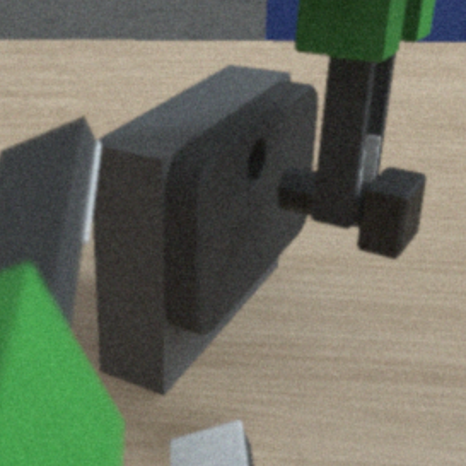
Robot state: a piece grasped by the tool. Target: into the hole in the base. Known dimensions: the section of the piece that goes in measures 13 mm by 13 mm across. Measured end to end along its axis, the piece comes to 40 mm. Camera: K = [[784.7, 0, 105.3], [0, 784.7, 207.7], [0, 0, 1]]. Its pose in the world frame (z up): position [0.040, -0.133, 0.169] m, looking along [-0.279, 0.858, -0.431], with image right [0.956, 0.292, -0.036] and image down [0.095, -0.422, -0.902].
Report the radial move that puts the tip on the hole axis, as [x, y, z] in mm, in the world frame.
[0.5, 1.6, 5.9]
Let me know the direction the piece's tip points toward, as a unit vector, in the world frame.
[-0.95, 0.33, 0.00]
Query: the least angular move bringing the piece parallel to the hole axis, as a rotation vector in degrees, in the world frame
[0, 0, 3]
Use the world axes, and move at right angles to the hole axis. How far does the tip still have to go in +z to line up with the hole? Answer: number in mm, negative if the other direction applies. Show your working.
Move down in the image ≈ -6.0 mm, along [-0.12, -0.40, -0.91]
Move away from the camera ≈ -0.9 mm, along [0.25, 0.87, -0.41]
z: -6.0 × -0.91 + -0.9 × -0.41 = 5.8 mm
Answer: 5.8
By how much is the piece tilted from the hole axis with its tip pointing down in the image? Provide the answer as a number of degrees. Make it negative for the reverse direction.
-1
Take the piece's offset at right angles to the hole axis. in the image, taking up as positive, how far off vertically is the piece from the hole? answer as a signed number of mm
-6.0 mm
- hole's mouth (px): [257, 162]
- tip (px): [286, 187]
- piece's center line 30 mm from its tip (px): [380, 209]
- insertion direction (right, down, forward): [-0.84, -0.21, 0.51]
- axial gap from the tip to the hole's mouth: 10.9 mm
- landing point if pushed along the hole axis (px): [254, 181]
